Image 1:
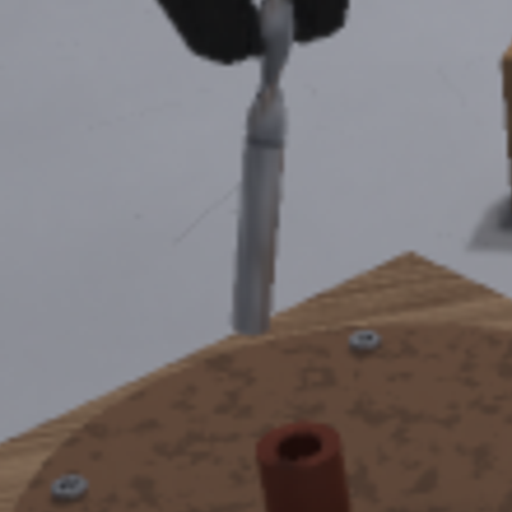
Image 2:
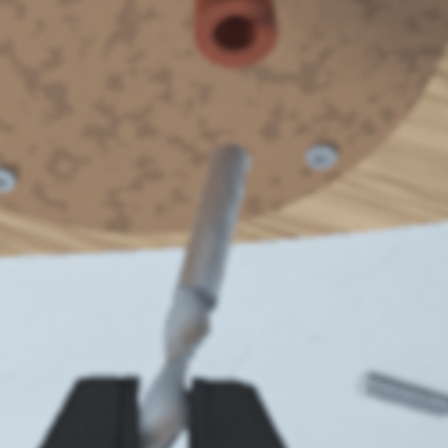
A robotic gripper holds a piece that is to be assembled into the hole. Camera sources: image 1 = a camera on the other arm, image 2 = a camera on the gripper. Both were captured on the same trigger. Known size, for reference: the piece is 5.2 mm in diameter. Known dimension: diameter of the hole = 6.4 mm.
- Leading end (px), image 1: (250, 329)
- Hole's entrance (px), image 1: (298, 445)
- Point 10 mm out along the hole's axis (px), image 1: (287, 383)
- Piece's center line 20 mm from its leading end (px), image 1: (260, 196)
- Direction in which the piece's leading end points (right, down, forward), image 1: [-0.19, 0.83, 0.53]
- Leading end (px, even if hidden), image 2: (231, 156)
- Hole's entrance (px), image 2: (236, 34)
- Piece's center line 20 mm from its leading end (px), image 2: (206, 255)
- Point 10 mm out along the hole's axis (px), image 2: (240, 80)
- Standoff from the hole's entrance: 13.7 mm
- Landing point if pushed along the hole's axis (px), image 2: (227, 92)
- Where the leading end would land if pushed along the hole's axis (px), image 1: (264, 412)
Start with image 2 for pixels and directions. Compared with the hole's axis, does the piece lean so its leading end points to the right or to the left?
Right
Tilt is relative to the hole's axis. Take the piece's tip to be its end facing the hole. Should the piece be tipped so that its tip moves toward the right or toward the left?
Its tip should move toward the left.
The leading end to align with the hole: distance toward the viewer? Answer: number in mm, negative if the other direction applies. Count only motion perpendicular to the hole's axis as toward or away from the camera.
10.2
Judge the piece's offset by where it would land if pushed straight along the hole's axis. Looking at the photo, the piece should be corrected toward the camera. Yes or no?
Yes
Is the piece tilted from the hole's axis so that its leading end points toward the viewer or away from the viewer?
Away
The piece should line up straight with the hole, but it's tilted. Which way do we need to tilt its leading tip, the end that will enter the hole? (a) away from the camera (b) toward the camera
b
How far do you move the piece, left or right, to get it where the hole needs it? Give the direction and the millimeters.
1.9 mm right
